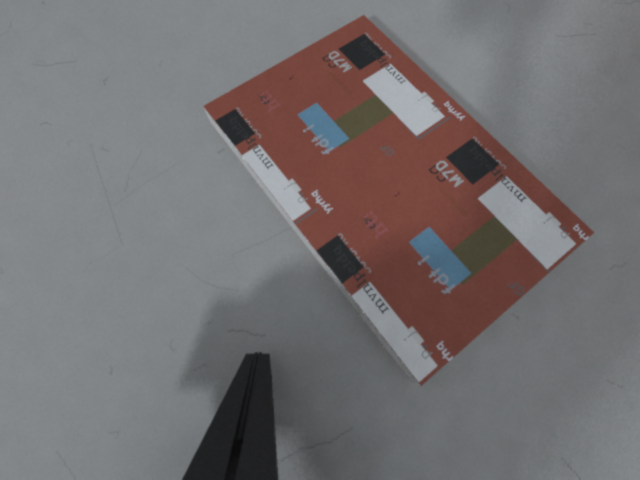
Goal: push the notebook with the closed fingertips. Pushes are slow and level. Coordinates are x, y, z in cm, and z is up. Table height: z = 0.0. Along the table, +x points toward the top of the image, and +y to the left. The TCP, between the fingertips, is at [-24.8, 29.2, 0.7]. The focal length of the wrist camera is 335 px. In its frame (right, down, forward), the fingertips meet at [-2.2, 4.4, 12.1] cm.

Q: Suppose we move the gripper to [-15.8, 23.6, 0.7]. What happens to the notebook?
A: It slides along with almost no turn.
